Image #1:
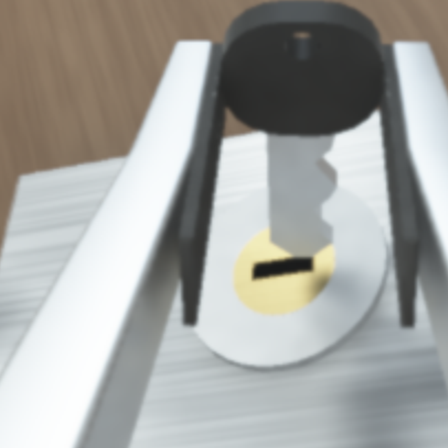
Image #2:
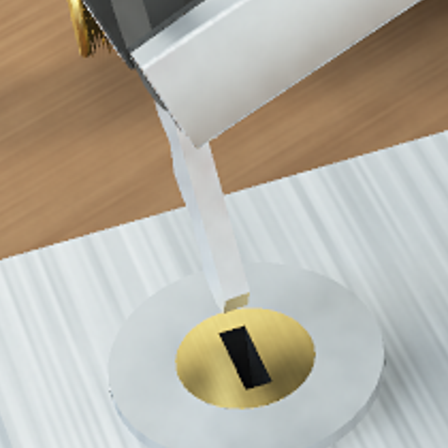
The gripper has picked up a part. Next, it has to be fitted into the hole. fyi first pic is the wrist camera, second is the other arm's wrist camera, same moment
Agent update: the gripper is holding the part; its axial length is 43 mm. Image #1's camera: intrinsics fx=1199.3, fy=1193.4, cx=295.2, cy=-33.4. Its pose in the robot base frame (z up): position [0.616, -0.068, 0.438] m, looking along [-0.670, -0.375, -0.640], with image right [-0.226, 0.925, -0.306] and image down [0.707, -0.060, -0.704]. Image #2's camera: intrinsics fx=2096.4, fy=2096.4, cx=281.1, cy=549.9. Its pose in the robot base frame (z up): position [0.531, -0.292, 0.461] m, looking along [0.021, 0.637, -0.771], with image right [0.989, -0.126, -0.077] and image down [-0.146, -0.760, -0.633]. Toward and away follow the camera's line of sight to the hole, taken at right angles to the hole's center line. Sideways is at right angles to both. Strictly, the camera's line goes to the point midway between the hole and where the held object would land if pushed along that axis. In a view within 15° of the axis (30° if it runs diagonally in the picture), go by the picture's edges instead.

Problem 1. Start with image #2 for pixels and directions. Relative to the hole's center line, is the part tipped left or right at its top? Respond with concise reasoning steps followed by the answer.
Bottom at (232, 304)
30 mm back along its center line: (157, 40)
If it were straight, that would be at (202, 76)
The difference has a component of 40.2 px left
At about 10.36 px/mm, that's 40.2 / 10.36 = 3.9 mm
Its top leans asin(3.9 / 30) = 7° that way, so its bottom points right
So: left
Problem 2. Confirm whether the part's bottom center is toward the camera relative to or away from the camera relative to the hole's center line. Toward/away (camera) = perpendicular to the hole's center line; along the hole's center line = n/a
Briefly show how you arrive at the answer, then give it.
Image #2: bottom at (232, 304), hole at (245, 357)
Image #1: bottom at (303, 248), hole at (283, 267)
Let g be the gap along the axis, d the offset away from image #2's camera, and s the offset to the right in image #2
s ≈ -0.7 mm
In image #2 it looks 5.8 mm out along the axis: 0.71 g + 0.71 d = 5.8
In image #1 it looks 0.7 mm out along the axis: 0.61 g - 0.51 d - 0.6 s = 0.7
Solving: g = 4.0 mm, d = 4.2 mm
So: away
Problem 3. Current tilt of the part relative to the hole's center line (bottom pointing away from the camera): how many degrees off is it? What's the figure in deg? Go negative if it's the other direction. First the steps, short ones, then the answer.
Bottom at (232, 304)
30 mm back along its center line: (157, 40)
If it were straight, that would be at (202, 76)
The difference has a component of 52.8 px away from the camera
At about 6.4 px/mm, that's 52.8 / 6.4 = 8.2 mm
Its top leans asin(8.2 / 30) = 16° that way, so its bottom points toward the camera
So: -16
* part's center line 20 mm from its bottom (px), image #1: (302, 148)
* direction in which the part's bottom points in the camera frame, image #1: [0.01, 0.78, 0.63]
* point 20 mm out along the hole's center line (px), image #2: (227, 215)
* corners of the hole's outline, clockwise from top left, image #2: (218, 333), (244, 325), (272, 382), (245, 390)
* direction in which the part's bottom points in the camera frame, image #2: [0.23, 0.80, 0.56]
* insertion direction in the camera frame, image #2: [0.08, 0.63, 0.77]
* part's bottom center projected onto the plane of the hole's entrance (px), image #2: (235, 331)
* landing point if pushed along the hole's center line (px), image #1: (312, 264)
